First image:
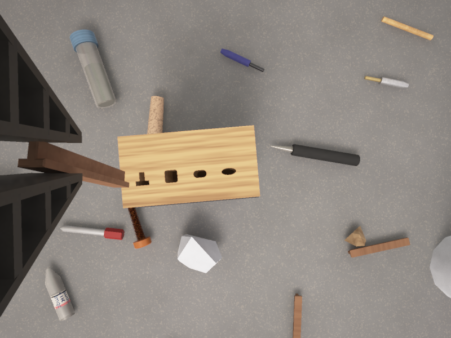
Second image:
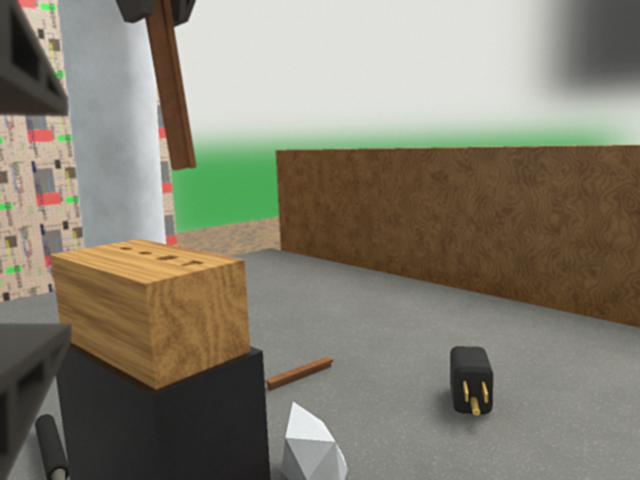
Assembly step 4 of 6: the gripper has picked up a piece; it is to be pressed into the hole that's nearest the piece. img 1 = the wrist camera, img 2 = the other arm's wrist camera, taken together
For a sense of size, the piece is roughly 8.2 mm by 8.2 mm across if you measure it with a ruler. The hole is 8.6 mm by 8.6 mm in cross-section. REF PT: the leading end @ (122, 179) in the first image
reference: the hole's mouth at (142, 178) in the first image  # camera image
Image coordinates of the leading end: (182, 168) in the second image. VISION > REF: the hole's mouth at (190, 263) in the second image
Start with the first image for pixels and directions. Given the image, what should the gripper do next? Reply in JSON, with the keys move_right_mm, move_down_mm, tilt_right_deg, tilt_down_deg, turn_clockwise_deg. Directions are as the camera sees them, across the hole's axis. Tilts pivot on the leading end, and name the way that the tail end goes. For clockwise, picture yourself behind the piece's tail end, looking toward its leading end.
{"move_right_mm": 0.0, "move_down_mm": 0.0, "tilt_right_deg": 4, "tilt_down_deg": 7, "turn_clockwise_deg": -5}
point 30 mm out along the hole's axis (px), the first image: (127, 179)
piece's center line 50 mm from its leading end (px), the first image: (65, 163)
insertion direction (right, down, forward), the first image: [-0.01, 0.02, 1.00]
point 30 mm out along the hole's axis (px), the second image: (184, 191)
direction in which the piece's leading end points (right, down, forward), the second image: [0.09, 0.94, 0.32]
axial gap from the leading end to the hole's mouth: 39.0 mm
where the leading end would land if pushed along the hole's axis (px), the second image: (190, 263)
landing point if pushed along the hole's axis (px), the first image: (142, 178)
